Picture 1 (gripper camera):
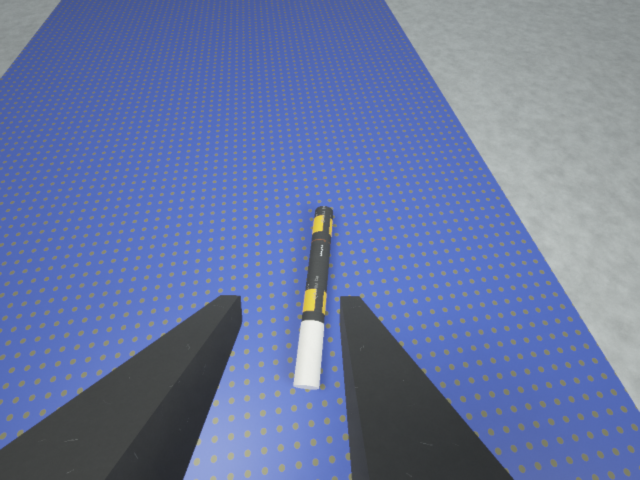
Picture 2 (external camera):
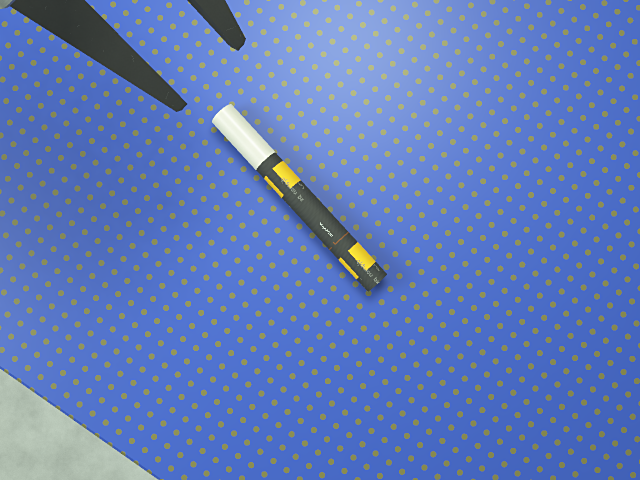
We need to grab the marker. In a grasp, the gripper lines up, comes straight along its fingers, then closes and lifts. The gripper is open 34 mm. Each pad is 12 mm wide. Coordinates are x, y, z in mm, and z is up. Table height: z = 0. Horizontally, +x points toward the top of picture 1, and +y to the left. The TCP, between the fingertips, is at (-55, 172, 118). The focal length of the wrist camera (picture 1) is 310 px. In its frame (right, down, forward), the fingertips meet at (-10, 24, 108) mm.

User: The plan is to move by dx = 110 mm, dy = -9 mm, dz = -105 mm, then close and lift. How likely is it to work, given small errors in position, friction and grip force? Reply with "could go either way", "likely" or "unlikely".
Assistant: likely

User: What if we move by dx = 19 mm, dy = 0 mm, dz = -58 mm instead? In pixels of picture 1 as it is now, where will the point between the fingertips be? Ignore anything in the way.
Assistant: (301, 313)

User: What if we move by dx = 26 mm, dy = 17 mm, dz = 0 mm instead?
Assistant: (251, 245)
